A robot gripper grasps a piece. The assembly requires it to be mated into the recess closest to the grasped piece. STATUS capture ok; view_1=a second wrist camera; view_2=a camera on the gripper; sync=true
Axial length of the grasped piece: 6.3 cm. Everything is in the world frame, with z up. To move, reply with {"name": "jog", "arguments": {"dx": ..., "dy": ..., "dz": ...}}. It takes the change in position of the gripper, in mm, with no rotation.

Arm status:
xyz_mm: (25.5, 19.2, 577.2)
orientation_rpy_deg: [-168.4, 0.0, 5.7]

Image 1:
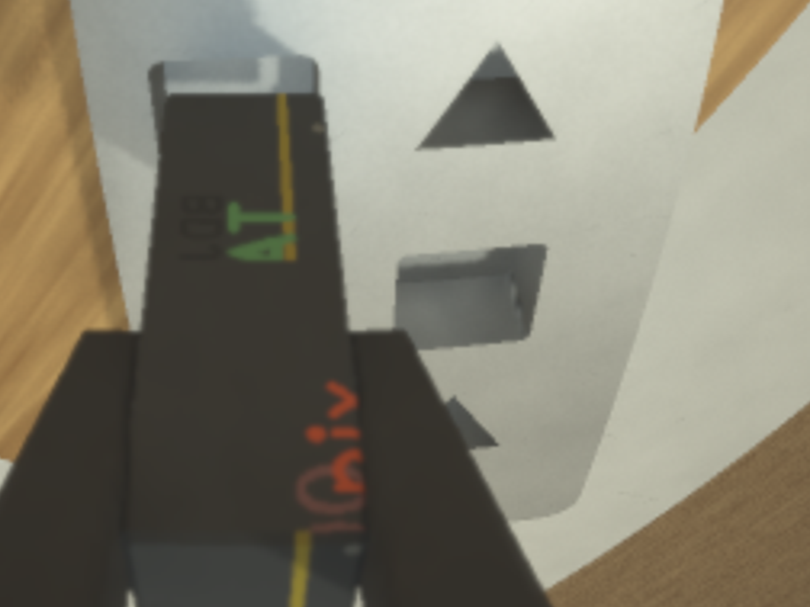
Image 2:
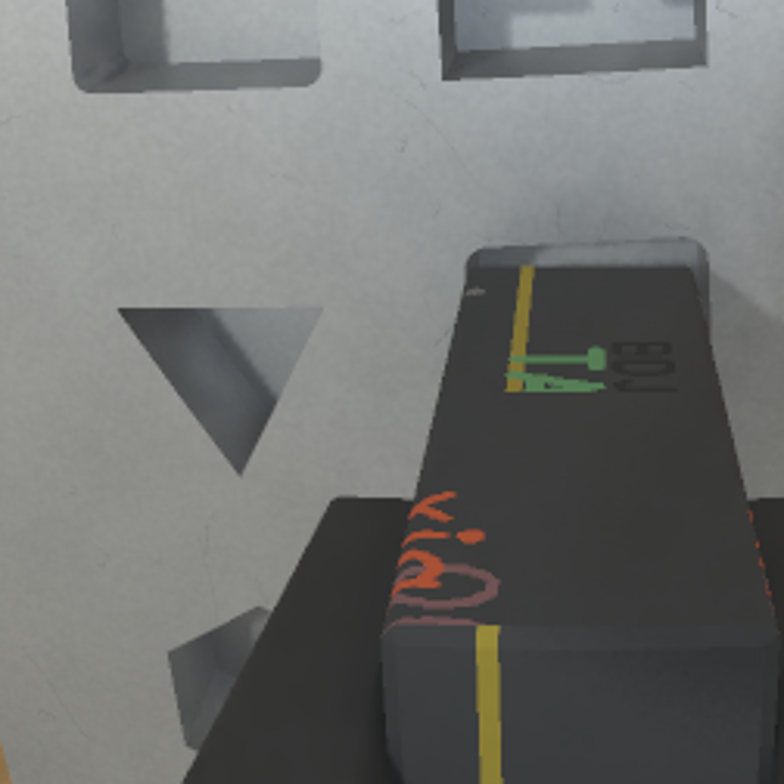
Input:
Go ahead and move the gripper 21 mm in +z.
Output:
{"name": "jog", "arguments": {"dx": 0.0, "dy": 0.0, "dz": 21.0}}
